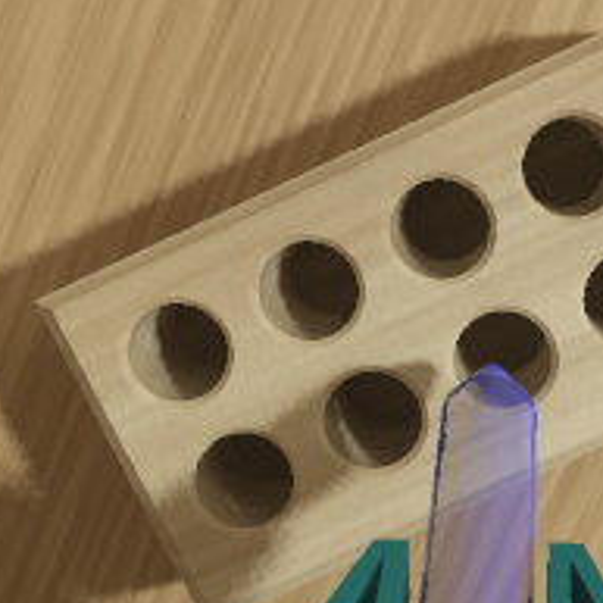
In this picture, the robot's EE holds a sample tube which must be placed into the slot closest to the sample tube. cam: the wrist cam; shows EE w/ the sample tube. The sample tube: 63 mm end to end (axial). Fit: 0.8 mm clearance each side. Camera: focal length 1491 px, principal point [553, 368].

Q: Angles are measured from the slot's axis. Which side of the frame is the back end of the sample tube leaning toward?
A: Left
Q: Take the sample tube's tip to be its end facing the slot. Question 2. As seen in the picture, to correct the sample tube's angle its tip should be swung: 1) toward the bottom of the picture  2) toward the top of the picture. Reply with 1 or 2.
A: 1
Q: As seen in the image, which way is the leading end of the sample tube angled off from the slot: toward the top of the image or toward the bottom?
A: top
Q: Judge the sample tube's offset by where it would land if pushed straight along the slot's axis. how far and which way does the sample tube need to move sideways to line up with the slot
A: 1.3 mm right
